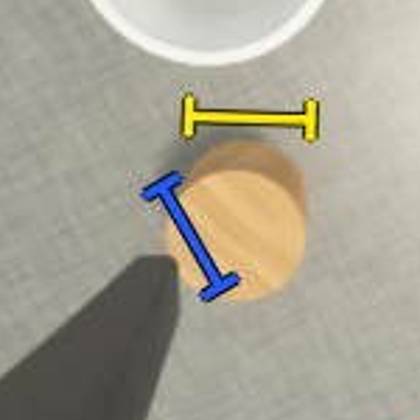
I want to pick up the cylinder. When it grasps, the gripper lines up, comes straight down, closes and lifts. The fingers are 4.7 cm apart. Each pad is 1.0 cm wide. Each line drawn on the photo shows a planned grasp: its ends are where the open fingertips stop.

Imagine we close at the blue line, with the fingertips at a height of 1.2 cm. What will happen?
It slips out as the fingers close.
